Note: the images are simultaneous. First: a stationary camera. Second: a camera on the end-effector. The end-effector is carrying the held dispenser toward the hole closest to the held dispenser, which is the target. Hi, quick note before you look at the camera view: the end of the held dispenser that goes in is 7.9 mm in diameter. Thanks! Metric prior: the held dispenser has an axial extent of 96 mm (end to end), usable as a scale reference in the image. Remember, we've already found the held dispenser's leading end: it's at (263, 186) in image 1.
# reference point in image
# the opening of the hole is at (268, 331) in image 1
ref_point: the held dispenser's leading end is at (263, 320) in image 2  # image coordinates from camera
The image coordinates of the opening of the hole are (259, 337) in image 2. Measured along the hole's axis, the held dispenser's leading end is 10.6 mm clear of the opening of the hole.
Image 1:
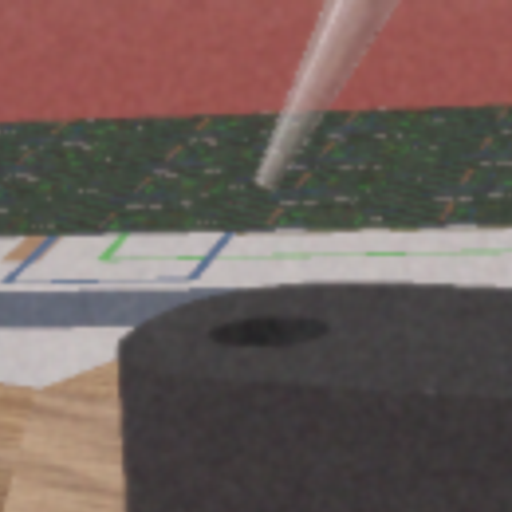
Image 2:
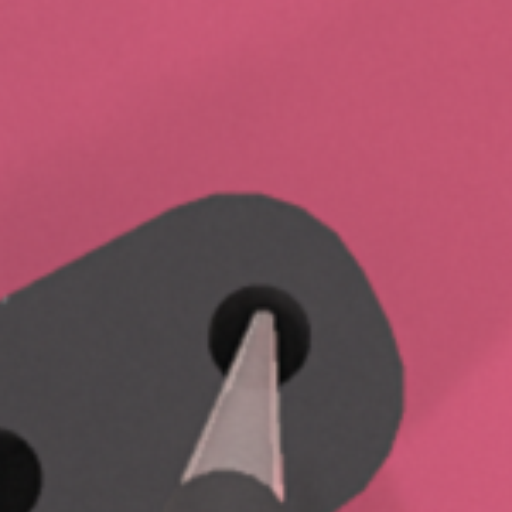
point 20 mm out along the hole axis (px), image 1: (259, 53)
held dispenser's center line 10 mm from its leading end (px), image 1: (330, 58)
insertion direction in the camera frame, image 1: [0.08, 0.91, 0.41]
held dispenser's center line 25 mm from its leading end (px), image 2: (235, 476)
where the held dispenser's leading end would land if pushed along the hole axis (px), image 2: (259, 337)
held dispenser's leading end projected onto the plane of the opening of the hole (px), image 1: (268, 331)
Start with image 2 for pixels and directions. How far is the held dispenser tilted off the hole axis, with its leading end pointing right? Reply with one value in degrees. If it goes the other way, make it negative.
6
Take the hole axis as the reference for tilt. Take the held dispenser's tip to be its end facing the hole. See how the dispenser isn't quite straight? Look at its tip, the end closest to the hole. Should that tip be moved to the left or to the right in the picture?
Left
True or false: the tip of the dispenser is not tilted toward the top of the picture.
False
